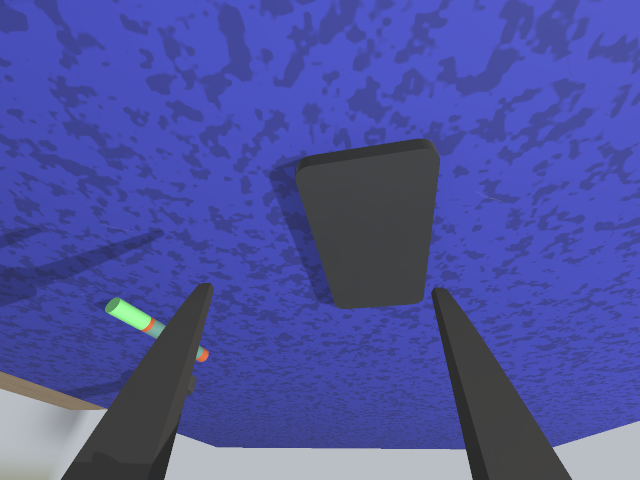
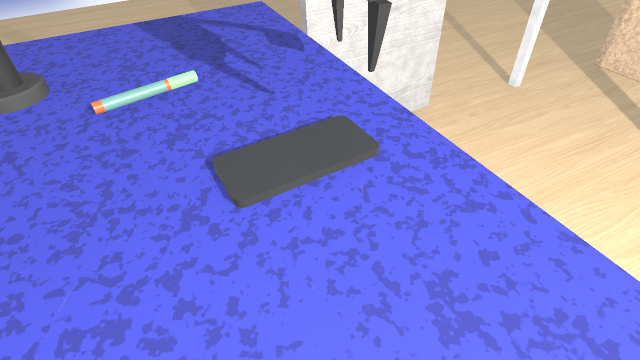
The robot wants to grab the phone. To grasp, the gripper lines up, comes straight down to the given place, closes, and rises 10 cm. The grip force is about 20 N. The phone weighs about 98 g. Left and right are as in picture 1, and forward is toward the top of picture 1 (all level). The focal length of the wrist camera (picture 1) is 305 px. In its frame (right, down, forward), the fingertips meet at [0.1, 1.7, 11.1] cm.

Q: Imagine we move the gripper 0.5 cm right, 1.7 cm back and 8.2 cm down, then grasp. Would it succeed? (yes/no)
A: no

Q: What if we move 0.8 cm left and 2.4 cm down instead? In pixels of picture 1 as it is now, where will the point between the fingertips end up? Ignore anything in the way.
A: [304, 237]

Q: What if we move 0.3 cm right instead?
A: [329, 288]

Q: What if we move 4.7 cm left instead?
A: [194, 285]

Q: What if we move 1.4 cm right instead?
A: [359, 288]

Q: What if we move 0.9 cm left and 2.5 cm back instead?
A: [300, 318]

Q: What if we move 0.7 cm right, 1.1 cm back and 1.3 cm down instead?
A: [338, 275]

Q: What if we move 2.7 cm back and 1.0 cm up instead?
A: [321, 344]

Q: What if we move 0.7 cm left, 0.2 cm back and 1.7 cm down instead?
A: [304, 255]
